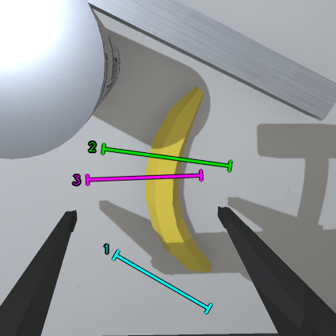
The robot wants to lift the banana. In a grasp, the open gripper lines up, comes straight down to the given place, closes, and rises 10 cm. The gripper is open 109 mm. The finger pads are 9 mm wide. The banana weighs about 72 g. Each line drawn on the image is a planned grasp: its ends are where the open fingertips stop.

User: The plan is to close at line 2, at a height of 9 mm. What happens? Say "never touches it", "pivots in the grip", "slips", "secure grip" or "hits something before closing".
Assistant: secure grip
